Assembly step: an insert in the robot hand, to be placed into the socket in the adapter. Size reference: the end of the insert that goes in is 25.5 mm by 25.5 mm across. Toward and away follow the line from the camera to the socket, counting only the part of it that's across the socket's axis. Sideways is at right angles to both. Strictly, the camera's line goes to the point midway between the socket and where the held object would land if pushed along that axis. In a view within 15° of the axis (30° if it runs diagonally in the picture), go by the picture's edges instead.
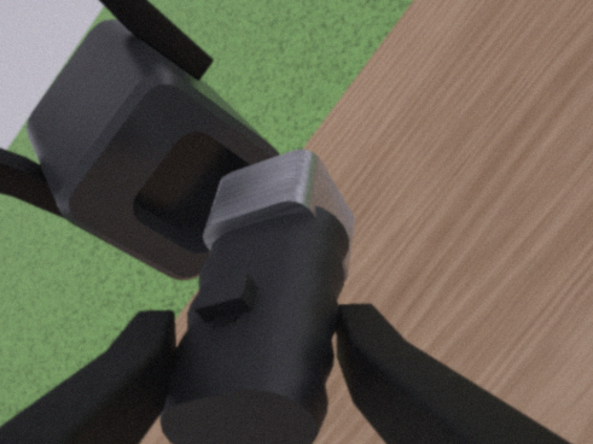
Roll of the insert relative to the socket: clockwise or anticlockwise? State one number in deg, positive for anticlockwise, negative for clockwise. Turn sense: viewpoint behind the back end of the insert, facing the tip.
-17

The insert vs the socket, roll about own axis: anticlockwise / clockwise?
clockwise

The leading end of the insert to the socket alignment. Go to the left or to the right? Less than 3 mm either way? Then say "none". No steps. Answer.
left

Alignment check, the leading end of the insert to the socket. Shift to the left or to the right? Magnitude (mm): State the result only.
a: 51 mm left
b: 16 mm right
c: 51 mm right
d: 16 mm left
d

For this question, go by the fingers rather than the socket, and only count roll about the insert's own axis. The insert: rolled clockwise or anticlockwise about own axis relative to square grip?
anticlockwise

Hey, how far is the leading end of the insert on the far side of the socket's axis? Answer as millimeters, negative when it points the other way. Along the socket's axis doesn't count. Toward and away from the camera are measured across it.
-3

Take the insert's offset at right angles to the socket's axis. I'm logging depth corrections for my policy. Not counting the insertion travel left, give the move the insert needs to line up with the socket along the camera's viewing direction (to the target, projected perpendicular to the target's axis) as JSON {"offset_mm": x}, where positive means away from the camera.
{"offset_mm": 3}

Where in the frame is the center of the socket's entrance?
(198, 195)

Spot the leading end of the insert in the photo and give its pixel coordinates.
(288, 201)

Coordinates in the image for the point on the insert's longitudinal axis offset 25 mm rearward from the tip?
(271, 277)

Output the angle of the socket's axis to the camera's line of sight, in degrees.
32°

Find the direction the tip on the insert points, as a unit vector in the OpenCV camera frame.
[0.16, -0.69, 0.71]

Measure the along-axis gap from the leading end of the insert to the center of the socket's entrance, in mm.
33 mm

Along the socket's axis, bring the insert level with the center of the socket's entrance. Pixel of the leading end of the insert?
(237, 147)
